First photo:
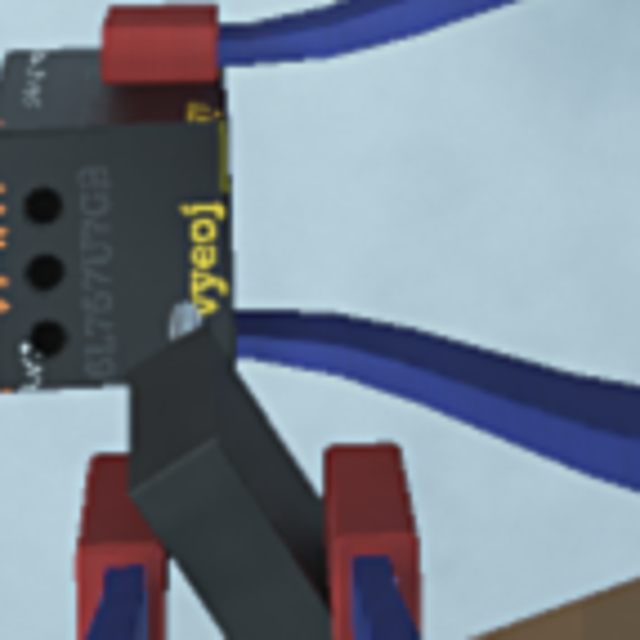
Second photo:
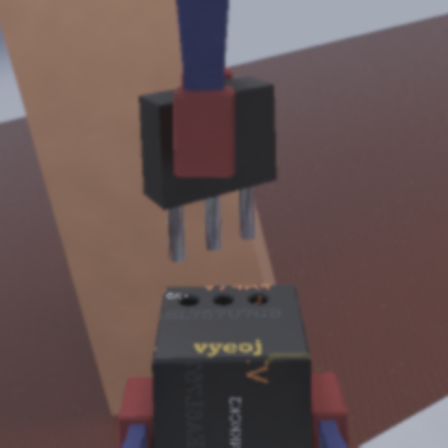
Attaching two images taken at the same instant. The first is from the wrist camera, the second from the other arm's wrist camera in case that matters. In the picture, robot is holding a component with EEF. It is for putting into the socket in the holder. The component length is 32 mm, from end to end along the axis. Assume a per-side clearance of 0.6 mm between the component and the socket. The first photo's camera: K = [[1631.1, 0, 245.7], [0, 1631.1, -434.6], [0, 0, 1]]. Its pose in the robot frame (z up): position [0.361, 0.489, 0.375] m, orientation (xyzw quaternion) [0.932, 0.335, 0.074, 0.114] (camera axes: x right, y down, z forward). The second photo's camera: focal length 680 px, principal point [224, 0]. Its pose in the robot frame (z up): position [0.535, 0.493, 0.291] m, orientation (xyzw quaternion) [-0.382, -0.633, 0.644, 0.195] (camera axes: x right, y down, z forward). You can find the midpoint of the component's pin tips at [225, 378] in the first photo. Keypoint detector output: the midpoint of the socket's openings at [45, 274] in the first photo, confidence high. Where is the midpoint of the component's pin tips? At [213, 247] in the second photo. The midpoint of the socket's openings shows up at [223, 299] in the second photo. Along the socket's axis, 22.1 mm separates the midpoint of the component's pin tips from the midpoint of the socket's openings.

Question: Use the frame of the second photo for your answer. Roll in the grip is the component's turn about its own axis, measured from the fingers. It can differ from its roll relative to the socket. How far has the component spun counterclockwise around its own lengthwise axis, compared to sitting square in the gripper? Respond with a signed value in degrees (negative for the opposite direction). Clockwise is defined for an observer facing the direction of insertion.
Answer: 30

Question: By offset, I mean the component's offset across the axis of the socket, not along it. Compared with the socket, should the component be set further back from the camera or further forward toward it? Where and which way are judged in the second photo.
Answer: Further back

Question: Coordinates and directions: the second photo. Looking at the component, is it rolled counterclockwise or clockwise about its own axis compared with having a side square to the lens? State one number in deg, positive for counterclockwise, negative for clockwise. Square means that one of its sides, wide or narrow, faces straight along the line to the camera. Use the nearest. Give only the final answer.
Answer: 29

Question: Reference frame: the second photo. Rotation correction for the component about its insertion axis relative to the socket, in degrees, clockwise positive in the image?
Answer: +30

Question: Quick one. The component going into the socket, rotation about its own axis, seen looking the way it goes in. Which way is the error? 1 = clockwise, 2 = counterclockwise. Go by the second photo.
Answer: 2
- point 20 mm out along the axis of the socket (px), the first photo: [31, 364]
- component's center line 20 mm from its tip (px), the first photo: [239, 496]
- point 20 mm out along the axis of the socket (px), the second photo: [221, 215]
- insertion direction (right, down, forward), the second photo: [0.02, 1.00, 0.09]
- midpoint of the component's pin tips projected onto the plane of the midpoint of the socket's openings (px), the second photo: [216, 353]
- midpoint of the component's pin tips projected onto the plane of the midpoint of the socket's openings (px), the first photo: [219, 279]

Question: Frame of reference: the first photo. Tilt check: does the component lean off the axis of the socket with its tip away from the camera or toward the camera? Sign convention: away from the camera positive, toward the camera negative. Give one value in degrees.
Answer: -1
